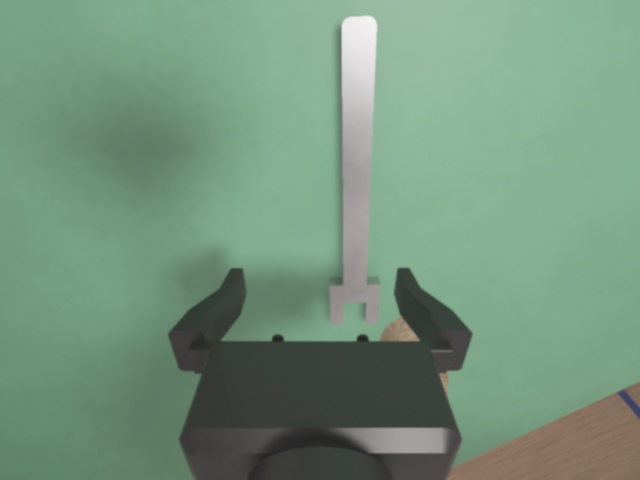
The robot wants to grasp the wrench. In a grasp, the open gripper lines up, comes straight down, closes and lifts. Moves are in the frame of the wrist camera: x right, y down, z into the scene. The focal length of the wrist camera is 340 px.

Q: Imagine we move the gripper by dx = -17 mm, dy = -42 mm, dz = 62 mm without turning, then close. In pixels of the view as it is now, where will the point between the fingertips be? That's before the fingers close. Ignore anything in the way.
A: (297, 215)

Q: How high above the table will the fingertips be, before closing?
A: 4 mm

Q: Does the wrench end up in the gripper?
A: No
